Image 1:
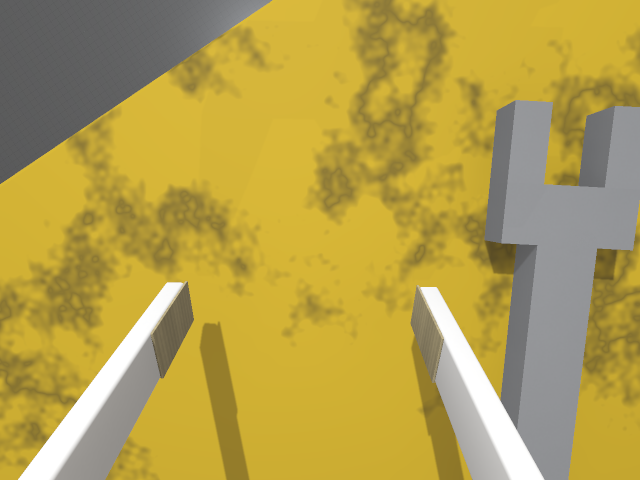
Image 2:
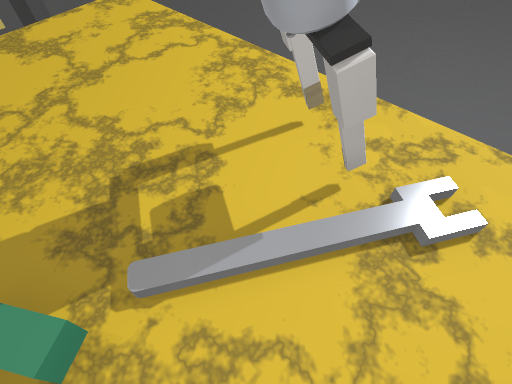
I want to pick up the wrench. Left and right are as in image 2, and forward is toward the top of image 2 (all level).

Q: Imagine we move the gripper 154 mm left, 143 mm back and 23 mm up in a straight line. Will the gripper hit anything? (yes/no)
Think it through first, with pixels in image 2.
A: Path of the gripper's tip: (333, 132) to (75, 293)
Height above the table: 15 mm to 39 mm
Nothing is in the way.
Answer: no
